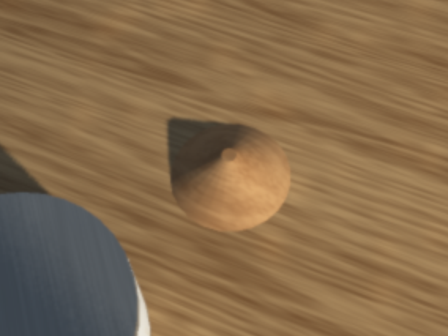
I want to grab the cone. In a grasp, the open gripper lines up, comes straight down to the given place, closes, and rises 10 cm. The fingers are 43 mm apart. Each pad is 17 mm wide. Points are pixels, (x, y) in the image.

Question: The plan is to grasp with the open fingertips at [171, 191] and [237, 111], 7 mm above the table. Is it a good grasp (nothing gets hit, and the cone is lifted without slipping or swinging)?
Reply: No.
